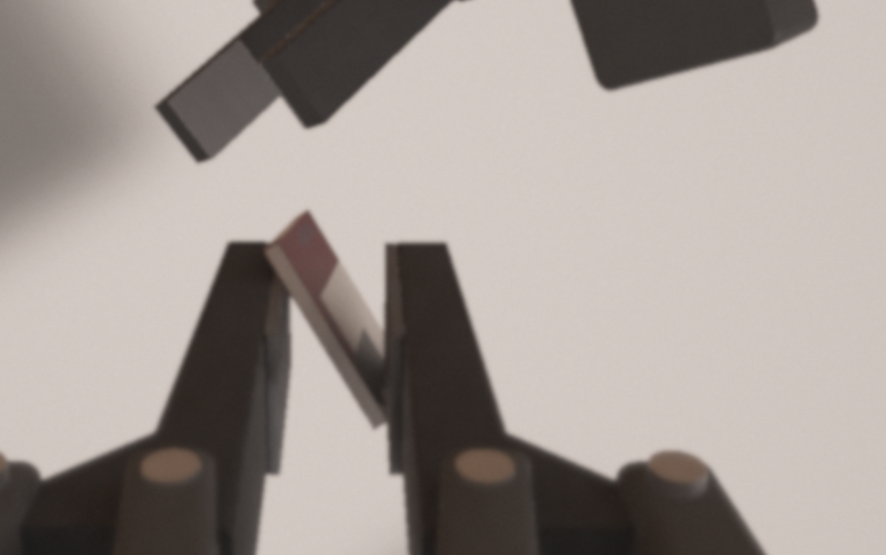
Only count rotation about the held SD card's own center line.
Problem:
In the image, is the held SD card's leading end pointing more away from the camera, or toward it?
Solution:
away

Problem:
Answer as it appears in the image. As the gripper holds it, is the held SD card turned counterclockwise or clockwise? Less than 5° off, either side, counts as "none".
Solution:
counterclockwise

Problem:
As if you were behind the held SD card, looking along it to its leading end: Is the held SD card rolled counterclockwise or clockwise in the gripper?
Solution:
counterclockwise

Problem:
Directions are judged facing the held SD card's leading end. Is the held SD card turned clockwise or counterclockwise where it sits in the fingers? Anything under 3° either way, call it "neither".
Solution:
clockwise
